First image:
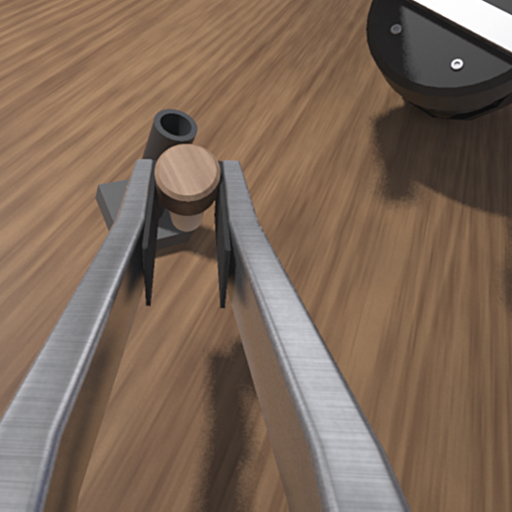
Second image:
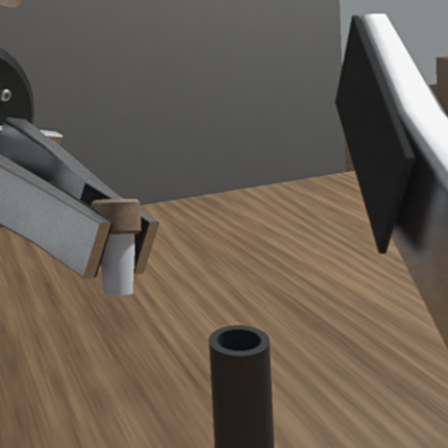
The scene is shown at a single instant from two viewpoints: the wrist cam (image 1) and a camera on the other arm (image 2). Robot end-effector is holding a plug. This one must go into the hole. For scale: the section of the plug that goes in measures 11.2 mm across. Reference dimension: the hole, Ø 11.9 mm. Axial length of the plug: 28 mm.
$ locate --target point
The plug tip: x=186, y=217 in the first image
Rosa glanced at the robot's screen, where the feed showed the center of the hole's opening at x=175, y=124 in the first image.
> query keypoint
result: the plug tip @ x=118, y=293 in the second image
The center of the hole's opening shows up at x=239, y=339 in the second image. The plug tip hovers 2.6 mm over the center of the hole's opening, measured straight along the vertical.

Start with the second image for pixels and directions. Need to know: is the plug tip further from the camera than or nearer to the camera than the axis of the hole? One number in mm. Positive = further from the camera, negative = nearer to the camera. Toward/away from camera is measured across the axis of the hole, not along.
25.7
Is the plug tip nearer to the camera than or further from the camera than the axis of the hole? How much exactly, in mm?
25.7 mm further
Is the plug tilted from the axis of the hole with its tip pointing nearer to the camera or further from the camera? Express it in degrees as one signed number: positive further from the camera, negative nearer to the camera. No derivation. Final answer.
-20
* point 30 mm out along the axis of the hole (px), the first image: x=201, y=54
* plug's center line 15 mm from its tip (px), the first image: x=187, y=194
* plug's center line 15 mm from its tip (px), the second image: x=116, y=243
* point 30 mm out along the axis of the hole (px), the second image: x=233, y=232
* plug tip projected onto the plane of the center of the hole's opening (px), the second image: x=118, y=302
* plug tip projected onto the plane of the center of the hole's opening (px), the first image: x=184, y=222
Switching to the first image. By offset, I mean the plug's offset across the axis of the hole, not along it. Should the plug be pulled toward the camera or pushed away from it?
pushed
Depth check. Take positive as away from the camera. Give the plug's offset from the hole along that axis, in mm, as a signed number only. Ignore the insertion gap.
-40.0
